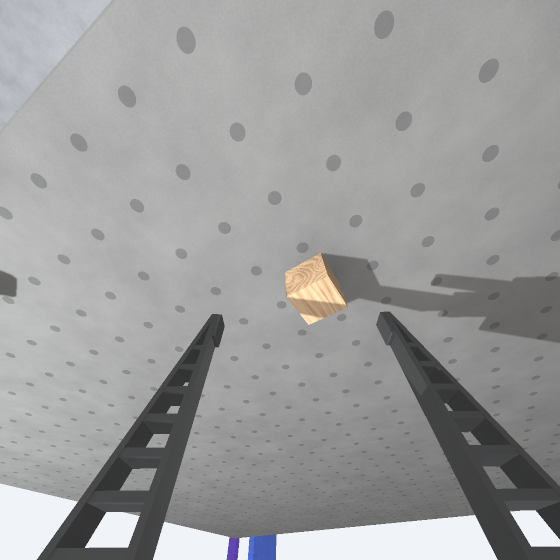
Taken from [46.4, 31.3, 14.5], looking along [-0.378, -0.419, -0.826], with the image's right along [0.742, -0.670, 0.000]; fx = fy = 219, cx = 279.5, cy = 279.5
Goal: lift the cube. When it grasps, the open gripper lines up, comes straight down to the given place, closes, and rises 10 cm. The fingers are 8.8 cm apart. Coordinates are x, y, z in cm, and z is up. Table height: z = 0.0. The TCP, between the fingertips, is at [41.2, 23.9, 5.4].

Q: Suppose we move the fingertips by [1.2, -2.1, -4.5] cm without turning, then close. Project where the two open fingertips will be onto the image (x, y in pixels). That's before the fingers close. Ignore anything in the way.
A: [267, 285] and [382, 283]

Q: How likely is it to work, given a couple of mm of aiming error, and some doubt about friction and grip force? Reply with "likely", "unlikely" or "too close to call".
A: likely

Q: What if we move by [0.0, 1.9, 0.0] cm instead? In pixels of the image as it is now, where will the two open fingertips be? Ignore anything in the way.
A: [195, 301] and [360, 298]

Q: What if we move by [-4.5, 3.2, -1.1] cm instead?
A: [141, 315] and [280, 313]

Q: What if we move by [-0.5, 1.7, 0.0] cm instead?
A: [194, 308] and [354, 306]

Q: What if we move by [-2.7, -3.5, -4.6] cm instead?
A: [245, 319] and [348, 318]
